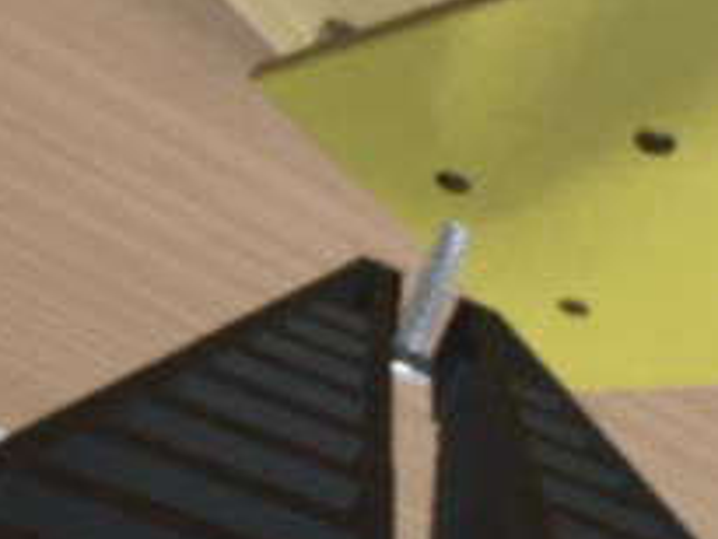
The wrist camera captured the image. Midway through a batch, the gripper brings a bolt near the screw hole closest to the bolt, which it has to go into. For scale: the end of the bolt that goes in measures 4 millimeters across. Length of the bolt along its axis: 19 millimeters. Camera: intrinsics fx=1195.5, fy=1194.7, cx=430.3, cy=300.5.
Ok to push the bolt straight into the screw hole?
Not yet. Swing the bolt's rear end 14.8° toward the camera, pivoting on its tip. Move the bolt 0.0022 m left and 0.0014 m away from the camera. Then push it straight in.
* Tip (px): [455, 228]
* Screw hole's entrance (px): [452, 183]
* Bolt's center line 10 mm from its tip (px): [424, 304]
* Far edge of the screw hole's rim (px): [449, 192]
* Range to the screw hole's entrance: 14.8 cm
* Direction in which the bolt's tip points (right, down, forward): [0.36, -0.91, 0.21]
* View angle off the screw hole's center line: 57.3°
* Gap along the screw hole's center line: 0.0068 m
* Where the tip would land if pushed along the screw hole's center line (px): [471, 183]
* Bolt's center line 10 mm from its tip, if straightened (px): [429, 298]
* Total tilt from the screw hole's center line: 14.9°
